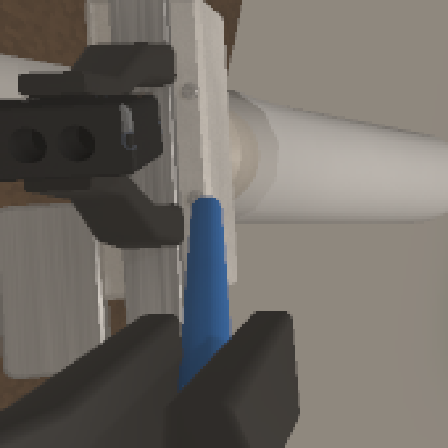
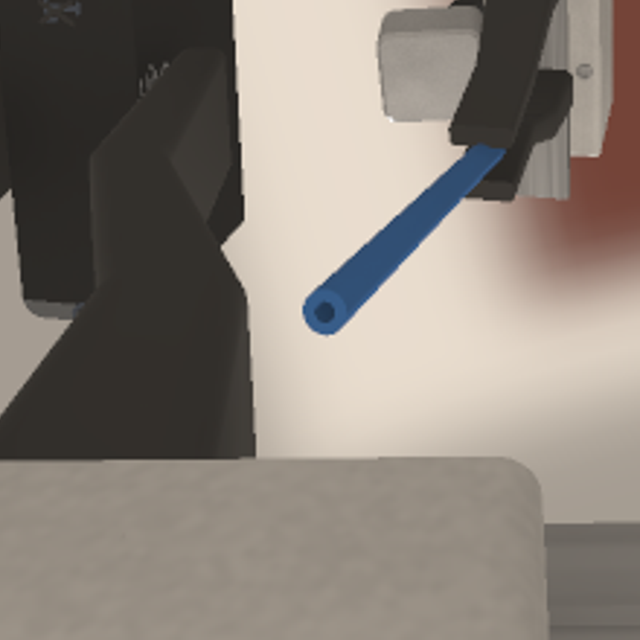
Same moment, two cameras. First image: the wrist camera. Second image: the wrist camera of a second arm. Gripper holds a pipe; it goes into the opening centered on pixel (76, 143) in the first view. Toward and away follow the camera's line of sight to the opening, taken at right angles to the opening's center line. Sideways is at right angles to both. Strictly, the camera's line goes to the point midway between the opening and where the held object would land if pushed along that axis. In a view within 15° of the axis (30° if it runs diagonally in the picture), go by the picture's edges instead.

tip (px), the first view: [206, 210]
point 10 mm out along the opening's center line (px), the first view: [60, 150]
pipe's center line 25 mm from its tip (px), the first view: [206, 234]
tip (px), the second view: [324, 312]
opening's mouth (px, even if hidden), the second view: [186, 137]
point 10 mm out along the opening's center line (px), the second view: [220, 110]
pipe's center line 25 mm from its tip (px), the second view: [378, 259]
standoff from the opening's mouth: 7.3 mm
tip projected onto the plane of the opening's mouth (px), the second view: [305, 341]
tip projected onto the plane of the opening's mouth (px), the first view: [213, 203]

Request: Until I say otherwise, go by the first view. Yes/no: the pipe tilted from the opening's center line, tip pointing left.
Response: yes

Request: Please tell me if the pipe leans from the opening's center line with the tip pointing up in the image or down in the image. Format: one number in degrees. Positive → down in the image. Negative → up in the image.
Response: 0

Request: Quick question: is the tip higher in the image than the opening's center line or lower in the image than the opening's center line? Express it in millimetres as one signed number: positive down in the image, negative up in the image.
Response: +14.3

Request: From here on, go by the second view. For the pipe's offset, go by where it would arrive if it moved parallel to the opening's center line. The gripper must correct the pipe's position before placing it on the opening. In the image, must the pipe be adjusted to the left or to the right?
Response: To the left

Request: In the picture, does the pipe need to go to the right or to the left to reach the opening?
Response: It needs to go to the left.

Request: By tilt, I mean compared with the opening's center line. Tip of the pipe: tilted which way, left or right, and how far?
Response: 7° to the left
